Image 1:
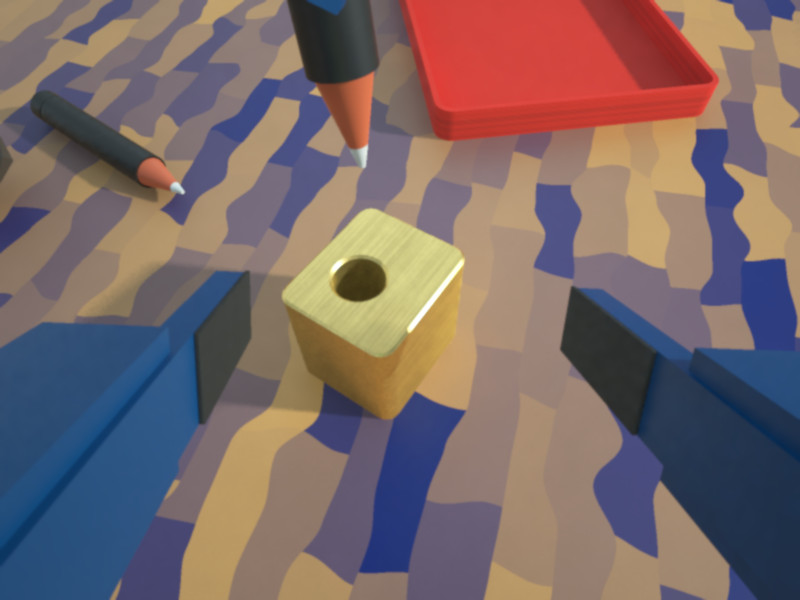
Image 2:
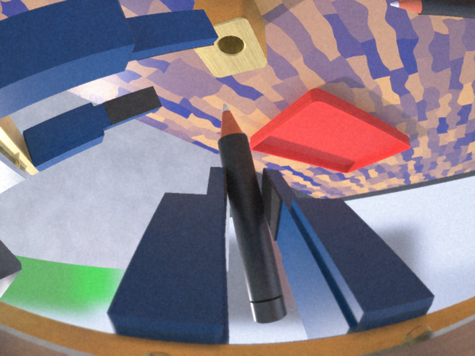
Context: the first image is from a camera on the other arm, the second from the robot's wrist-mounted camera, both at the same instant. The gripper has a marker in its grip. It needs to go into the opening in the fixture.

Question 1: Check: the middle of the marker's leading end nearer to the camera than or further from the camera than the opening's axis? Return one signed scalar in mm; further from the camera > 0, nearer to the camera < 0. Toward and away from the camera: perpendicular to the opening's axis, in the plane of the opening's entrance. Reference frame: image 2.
3
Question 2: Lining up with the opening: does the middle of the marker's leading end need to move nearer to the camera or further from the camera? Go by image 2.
nearer
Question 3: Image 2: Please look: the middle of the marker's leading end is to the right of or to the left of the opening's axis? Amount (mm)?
2 mm left
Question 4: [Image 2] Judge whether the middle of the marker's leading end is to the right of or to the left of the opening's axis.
left
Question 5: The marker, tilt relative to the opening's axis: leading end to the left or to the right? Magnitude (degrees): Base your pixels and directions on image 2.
12.6° left
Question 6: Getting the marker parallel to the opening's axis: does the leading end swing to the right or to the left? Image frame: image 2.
right
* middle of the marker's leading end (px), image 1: (362, 166)
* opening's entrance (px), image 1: (358, 277)
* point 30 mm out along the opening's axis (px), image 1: (347, 194)
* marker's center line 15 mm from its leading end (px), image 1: (348, 96)
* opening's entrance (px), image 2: (231, 46)
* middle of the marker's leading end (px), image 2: (224, 104)
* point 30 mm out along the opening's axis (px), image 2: (229, 87)
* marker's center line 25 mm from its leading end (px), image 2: (234, 150)
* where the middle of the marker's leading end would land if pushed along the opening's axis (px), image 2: (227, 50)
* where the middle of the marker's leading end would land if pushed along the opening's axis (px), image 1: (373, 277)
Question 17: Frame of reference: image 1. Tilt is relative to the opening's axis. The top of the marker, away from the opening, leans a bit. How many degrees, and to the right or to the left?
5.0° to the left
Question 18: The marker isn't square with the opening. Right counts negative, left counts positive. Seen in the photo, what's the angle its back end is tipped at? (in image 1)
5.0°
